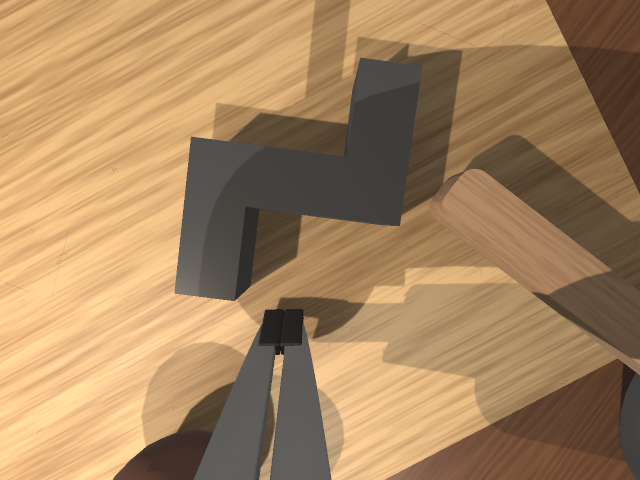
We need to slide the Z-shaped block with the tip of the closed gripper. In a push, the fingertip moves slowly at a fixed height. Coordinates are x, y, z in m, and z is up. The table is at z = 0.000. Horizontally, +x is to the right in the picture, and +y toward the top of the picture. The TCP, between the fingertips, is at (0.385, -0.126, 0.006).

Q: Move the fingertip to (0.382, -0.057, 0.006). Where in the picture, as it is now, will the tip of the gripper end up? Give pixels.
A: (275, 165)

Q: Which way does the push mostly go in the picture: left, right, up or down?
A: up

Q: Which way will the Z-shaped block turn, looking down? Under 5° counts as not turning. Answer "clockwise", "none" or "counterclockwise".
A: clockwise
